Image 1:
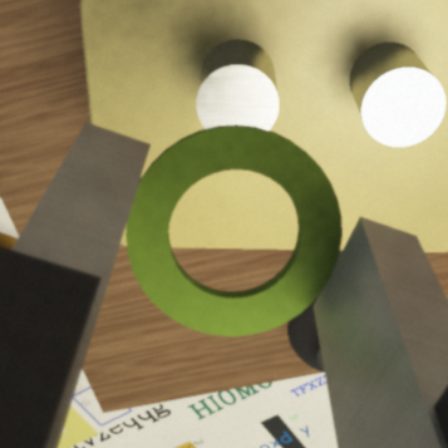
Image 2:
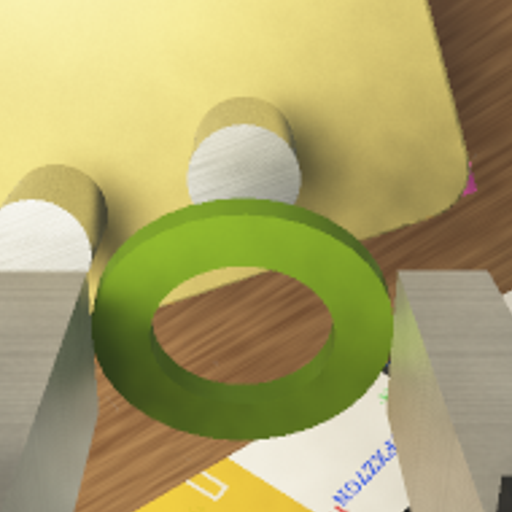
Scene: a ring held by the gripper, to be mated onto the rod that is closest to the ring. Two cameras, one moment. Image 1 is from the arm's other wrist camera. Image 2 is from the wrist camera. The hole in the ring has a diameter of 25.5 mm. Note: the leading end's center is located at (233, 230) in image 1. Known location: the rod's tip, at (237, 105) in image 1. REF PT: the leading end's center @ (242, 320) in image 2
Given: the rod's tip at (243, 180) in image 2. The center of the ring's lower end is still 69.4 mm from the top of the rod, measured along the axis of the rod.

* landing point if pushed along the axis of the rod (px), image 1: (237, 106)
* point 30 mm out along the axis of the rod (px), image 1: (236, 147)
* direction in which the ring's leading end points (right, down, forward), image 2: [0.00, -0.66, 0.75]
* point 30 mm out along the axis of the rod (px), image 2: (243, 229)
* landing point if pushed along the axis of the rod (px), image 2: (243, 178)

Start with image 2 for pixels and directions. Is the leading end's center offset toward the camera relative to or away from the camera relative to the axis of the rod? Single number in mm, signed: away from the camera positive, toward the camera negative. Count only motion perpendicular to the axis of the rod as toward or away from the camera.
-0.4

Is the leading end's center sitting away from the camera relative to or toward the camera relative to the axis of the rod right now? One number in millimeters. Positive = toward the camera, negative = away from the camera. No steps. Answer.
0.4
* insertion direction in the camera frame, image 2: [0.00, -0.43, 0.90]

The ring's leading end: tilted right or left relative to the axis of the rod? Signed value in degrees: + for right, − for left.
-0.6
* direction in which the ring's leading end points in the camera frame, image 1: [-0.08, -0.24, 0.97]

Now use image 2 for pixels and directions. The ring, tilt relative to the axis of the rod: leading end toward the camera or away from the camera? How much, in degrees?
toward, 16.1°

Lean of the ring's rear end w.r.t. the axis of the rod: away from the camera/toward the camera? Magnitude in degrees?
away, 16.1°

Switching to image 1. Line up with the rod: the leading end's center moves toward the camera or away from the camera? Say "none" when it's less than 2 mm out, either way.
none

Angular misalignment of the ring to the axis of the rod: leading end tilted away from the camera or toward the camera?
away

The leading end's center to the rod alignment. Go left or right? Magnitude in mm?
right, 0.1 mm

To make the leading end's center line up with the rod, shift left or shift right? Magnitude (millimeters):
right, 0.1 mm
